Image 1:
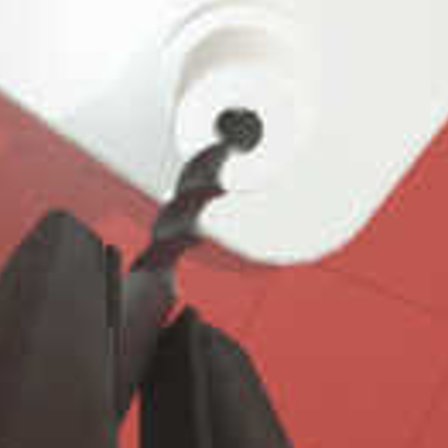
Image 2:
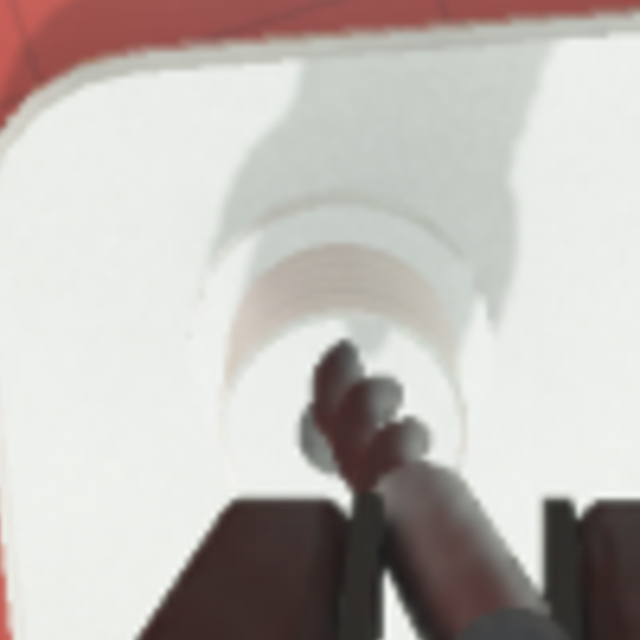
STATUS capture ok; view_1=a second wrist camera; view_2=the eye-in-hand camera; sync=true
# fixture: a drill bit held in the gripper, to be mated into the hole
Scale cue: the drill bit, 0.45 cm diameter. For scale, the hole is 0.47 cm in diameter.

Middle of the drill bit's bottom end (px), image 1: (214, 161)
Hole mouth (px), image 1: (237, 130)
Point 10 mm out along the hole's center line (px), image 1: (235, 164)
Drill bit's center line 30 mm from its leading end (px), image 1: (149, 292)
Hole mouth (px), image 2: (343, 433)
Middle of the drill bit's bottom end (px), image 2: (346, 383)
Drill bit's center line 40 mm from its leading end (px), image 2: (450, 567)
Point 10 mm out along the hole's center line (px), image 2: (345, 494)
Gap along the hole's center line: 2 mm
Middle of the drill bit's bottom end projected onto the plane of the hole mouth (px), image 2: (345, 372)
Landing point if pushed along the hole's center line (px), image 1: (215, 154)
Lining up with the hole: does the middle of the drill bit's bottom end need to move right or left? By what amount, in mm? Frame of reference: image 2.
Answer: 0 mm
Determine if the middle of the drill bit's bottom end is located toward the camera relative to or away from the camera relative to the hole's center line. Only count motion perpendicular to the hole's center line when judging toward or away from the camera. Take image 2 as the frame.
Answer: Toward
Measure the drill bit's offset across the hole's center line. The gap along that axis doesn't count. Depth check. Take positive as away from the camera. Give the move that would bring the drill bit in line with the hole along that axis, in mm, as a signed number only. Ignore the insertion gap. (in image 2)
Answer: +3
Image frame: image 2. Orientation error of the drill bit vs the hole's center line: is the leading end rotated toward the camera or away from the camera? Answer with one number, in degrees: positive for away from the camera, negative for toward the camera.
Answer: 6
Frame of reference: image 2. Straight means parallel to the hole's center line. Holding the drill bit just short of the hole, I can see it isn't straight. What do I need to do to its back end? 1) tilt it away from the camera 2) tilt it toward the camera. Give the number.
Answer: 1
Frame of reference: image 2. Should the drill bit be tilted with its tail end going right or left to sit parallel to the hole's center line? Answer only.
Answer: Left
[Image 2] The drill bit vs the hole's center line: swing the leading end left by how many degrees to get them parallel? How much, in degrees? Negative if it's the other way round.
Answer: -5
